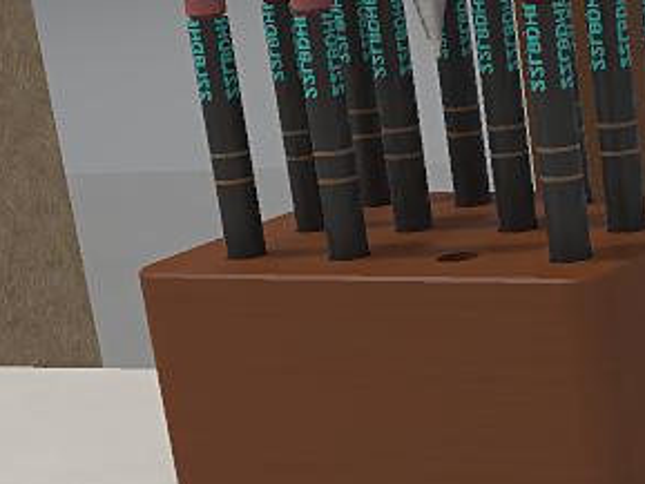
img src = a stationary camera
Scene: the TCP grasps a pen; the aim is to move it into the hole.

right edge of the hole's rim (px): (479, 254)
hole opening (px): (457, 257)
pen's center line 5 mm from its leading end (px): (433, 25)
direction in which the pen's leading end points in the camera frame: [0.09, 0.93, 0.34]
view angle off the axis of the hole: 78.3°
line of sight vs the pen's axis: 83.7°
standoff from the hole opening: 33.8 mm
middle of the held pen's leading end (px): (437, 56)
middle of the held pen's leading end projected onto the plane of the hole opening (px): (463, 255)
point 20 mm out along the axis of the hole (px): (442, 140)
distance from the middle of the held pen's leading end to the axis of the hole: 1.2 mm
